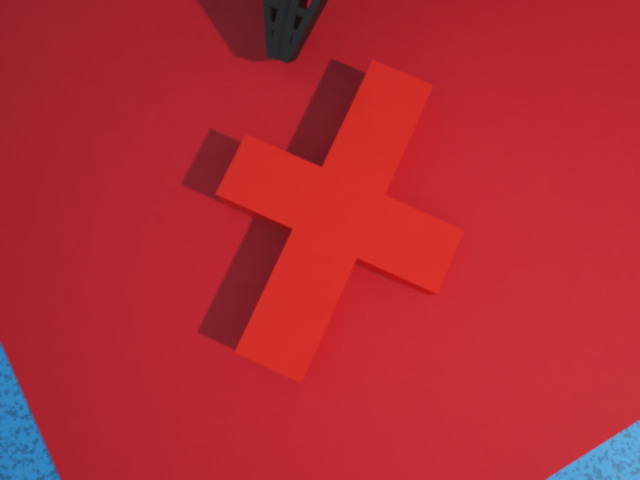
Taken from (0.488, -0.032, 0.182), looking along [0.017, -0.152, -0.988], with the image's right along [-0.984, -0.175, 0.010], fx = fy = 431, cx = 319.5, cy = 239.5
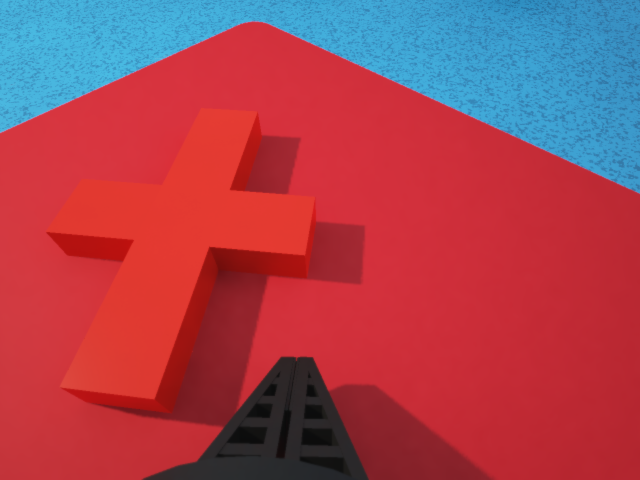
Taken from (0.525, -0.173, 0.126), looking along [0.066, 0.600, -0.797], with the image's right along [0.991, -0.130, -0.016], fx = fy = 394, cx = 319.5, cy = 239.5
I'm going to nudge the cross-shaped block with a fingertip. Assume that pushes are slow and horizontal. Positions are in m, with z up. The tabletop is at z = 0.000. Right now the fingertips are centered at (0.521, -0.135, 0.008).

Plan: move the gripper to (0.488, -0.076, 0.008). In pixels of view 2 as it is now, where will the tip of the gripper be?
(195, 236)

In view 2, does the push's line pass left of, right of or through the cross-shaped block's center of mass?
Through it

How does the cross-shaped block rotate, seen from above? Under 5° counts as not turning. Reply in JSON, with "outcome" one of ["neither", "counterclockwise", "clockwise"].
{"outcome": "neither"}
